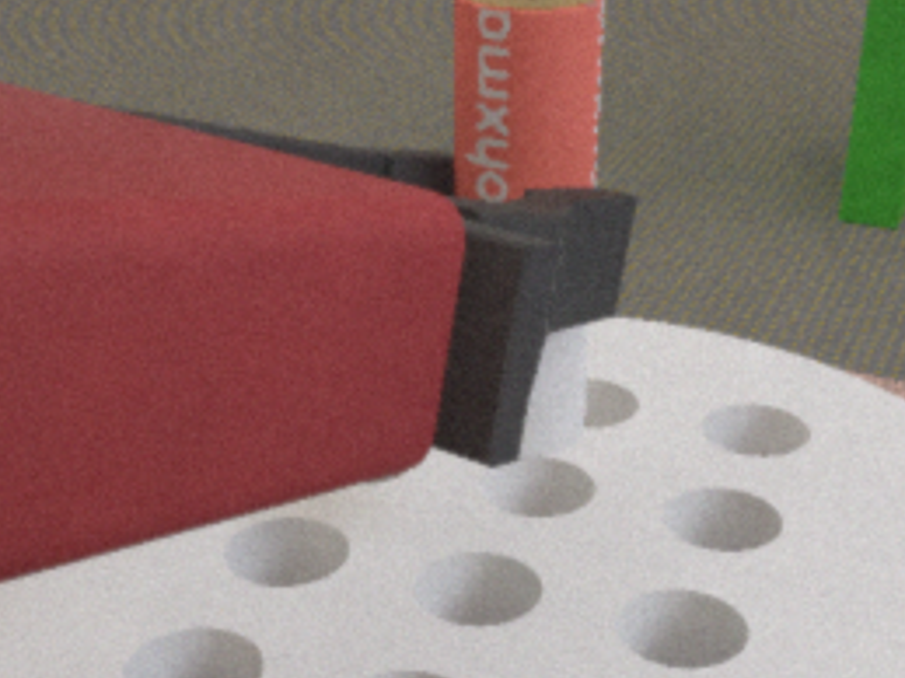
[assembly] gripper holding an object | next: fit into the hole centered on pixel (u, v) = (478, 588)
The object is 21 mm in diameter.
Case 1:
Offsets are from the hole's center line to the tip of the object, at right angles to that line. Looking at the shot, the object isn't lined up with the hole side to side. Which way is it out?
Right

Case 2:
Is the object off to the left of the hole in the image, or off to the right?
It's off to the right.

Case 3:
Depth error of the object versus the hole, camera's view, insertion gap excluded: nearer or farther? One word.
farther
